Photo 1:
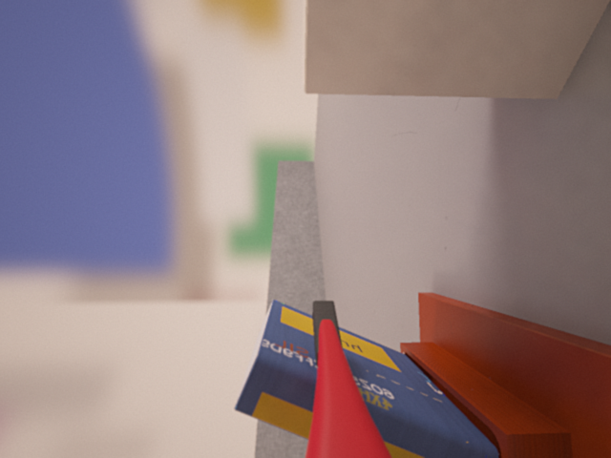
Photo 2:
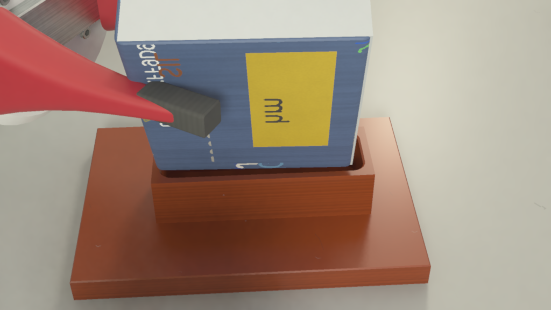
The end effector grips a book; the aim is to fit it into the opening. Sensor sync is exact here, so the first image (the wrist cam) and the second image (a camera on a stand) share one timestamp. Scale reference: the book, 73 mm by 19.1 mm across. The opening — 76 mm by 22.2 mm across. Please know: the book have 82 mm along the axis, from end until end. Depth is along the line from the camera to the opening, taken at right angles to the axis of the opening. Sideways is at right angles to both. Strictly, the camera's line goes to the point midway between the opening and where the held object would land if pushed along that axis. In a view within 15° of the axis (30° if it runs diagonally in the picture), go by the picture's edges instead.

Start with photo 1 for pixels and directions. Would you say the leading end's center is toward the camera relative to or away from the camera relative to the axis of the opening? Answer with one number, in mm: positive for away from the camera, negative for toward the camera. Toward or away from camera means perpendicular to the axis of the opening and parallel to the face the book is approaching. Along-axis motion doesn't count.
-3.0
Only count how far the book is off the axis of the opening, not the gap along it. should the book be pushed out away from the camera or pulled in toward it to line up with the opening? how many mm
pushed out away from the camera, 3.0 mm
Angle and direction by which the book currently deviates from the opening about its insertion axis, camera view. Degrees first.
3° clockwise
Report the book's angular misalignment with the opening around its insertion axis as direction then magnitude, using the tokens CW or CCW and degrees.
CW 3
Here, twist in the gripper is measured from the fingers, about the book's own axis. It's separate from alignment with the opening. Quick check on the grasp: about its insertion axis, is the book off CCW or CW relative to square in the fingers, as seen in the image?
CCW
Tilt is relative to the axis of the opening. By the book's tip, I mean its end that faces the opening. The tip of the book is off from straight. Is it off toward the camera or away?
away
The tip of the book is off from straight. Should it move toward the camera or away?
toward
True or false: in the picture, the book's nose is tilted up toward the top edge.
False
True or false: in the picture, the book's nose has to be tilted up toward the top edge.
True
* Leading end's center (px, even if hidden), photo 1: (429, 407)
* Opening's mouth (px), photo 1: (436, 405)
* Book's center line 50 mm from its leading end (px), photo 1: (327, 365)
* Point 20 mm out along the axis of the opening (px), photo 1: (393, 407)
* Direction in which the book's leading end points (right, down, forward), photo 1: [0.92, 0.40, 0.04]
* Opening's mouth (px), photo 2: (261, 153)
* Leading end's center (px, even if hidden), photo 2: (254, 146)
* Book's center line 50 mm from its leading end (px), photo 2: (248, 74)
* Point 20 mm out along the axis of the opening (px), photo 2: (261, 111)
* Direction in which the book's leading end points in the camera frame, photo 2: [0.01, 0.45, 0.89]
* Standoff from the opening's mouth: 4.8 mm
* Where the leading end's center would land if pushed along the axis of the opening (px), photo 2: (254, 155)
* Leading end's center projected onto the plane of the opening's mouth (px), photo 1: (440, 407)
